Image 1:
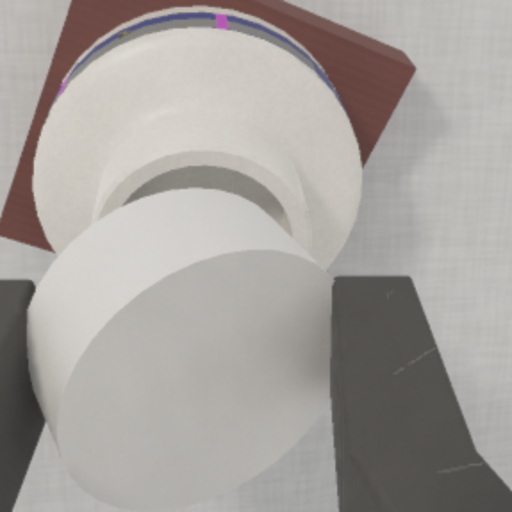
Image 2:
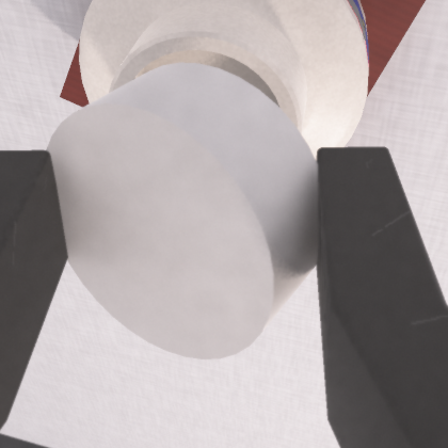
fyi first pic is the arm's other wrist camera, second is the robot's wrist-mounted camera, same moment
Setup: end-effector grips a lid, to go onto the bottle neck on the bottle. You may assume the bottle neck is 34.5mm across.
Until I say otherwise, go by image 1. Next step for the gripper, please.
Swing the lid's tail end 23° left, pivoting on its leading end. Move the lid 5.1 mm right. Then push it straight on.
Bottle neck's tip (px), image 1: (202, 247)
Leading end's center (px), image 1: (166, 315)
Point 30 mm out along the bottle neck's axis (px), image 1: (206, 376)
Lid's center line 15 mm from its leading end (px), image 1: (213, 384)
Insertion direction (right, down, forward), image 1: [-0.08, -0.48, 0.87]
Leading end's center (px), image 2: (213, 182)
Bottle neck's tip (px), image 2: (202, 124)
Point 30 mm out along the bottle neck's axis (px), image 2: (159, 235)
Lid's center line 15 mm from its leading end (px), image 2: (151, 234)
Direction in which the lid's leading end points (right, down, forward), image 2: [0.51, -0.36, 0.78]
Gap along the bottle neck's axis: 17.0 mm
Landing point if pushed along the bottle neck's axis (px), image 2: (231, 125)
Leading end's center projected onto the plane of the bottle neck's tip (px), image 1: (169, 249)
